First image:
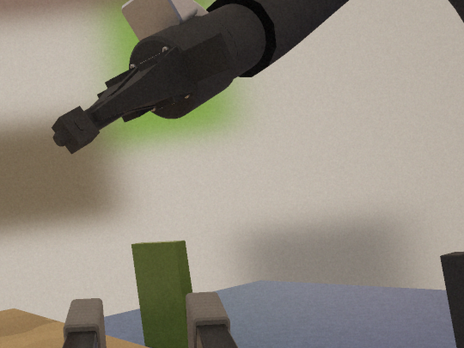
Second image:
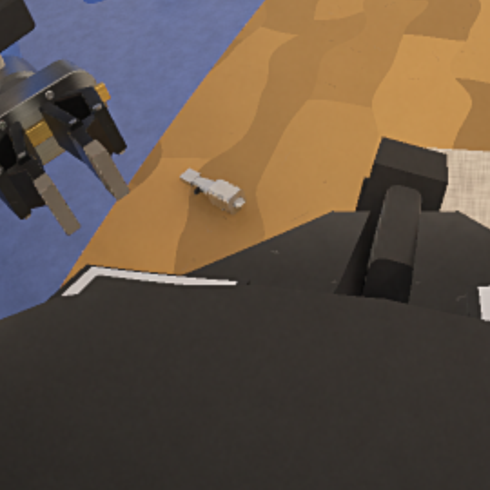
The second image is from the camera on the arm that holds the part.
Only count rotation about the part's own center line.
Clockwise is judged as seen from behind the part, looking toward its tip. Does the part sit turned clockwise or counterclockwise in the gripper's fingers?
clockwise
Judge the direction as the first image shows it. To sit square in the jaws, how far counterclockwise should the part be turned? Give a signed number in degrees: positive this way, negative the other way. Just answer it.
-16
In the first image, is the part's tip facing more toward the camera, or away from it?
toward
